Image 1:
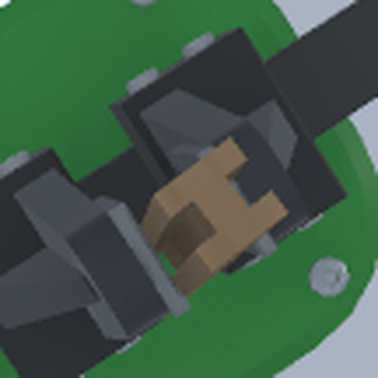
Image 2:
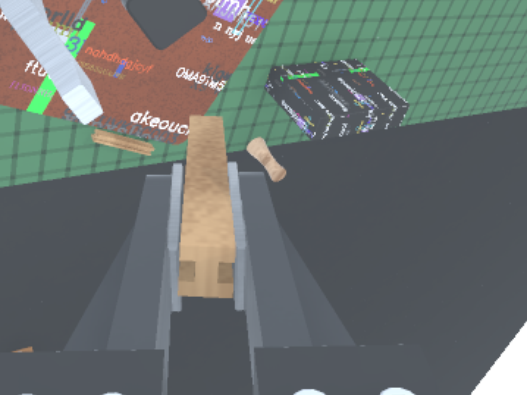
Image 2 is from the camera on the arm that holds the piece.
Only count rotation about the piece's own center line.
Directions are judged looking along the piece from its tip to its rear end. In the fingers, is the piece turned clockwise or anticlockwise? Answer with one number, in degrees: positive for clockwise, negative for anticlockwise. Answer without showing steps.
-4
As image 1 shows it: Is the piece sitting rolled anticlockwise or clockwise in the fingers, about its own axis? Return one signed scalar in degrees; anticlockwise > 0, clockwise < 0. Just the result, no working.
4
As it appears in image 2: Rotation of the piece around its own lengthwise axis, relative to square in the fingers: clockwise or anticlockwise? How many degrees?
4 degrees clockwise
